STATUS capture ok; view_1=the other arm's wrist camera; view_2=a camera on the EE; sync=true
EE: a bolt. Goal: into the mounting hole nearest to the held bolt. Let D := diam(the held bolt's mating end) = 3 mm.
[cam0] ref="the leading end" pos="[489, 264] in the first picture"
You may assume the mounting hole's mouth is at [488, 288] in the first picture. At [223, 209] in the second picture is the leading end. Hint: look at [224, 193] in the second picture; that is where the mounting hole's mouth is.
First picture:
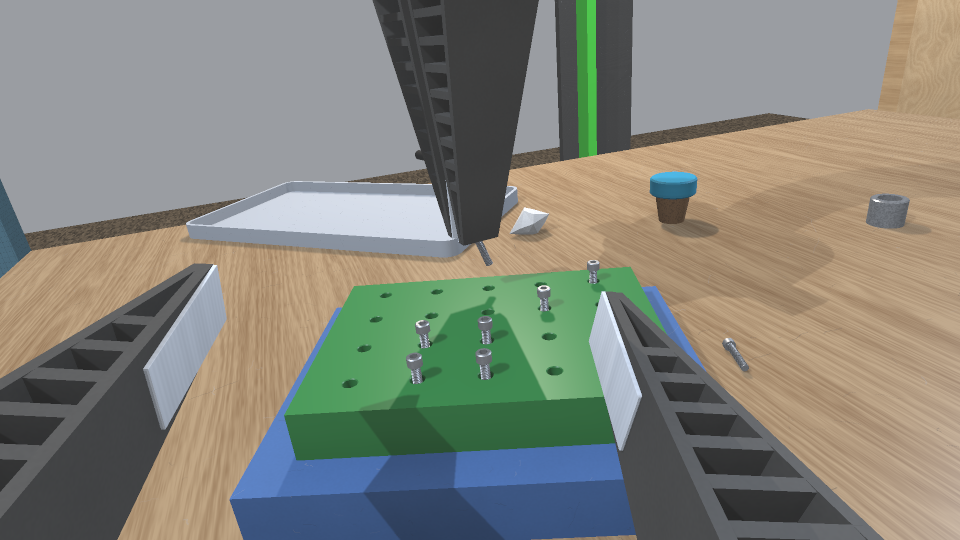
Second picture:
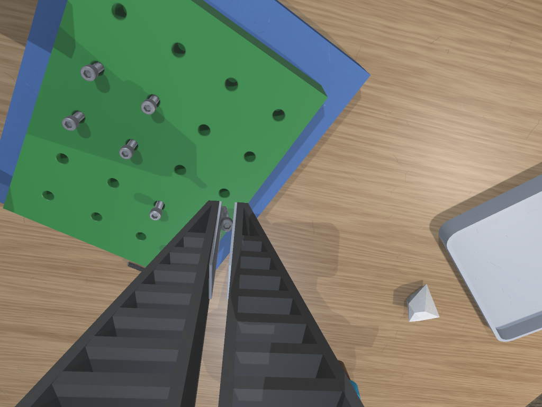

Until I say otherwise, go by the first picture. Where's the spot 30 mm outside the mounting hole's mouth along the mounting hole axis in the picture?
[481, 214]

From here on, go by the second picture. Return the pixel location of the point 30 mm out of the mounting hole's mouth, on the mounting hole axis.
[217, 239]

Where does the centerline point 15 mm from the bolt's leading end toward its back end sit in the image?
[226, 221]

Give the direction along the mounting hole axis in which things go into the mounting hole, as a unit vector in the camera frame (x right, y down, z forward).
[-0.03, -0.56, 0.83]

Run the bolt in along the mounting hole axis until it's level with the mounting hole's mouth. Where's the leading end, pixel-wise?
[225, 196]

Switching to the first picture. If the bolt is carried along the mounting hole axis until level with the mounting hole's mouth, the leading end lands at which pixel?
[491, 286]

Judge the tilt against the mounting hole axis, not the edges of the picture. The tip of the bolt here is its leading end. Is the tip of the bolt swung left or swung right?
It's swung right.

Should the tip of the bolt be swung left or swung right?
It should be swung left.

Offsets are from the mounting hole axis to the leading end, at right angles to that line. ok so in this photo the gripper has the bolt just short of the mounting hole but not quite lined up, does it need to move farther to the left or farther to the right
farther to the left

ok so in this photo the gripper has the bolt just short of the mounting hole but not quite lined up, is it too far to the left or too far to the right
too far to the right
